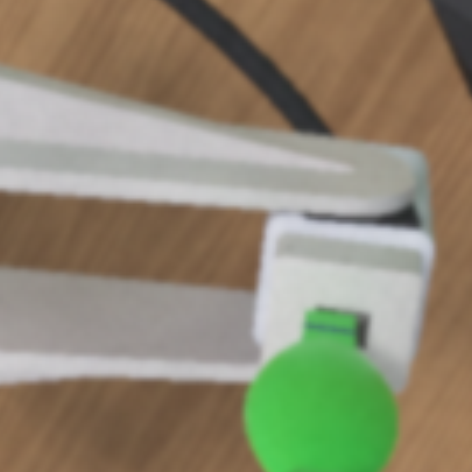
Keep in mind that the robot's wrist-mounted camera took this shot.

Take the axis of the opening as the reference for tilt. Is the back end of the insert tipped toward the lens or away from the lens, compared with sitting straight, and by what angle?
Toward the lens, 2.5°

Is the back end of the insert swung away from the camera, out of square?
No

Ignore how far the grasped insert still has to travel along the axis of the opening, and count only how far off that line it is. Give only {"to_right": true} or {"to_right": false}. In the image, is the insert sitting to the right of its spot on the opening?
{"to_right": false}

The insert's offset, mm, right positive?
-2 mm
